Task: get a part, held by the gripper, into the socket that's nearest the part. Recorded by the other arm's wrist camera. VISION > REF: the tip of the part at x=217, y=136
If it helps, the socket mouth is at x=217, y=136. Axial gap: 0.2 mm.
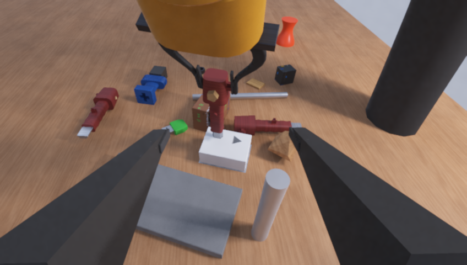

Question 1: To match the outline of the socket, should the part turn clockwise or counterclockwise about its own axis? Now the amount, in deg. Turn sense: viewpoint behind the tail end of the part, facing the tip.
Can't tell exactly from this view: probably between 22.0° clockwise and 6.0° counterclockwise. A closer look or another angle would help.
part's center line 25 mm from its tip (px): x=217, y=122
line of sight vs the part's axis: 37.5°
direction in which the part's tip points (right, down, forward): [-0.04, 0.62, 0.78]
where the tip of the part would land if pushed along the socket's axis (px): x=217, y=136
